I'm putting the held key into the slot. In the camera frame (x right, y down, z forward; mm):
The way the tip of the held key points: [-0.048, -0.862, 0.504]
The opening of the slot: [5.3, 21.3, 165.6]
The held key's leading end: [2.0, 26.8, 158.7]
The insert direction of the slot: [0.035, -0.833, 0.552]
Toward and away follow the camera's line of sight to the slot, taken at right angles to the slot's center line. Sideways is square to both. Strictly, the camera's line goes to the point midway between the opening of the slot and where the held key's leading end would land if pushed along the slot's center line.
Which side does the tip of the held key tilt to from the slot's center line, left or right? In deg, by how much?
Left, 5°
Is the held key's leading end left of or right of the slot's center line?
Left
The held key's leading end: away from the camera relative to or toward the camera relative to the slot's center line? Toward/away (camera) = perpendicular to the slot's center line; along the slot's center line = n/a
Toward
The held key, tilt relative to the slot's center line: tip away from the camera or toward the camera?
Toward
